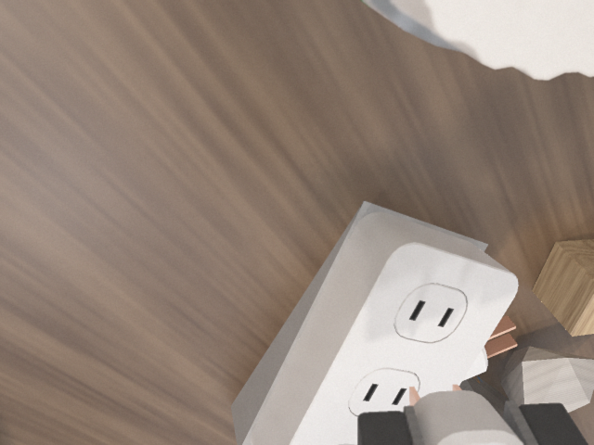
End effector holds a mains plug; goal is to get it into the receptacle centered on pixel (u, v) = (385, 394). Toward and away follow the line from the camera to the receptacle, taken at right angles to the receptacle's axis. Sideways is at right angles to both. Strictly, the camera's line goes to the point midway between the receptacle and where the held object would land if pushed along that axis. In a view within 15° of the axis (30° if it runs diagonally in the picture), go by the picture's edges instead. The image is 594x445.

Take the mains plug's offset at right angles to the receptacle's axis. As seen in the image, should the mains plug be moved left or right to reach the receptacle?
Left
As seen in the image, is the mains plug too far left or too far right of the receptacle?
Too far right
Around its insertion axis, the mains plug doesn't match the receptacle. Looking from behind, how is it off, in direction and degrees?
Counter-clockwise by 25°
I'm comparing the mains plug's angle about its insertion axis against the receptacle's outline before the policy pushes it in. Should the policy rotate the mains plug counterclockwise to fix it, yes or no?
No.
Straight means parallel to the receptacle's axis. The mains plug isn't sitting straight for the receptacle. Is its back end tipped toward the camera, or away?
Toward
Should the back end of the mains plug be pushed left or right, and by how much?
Right, 5°
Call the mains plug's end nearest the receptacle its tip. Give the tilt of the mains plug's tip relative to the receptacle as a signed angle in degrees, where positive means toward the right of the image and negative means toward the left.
+5°
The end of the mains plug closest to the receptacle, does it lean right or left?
It leans right.
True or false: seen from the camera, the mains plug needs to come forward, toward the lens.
False
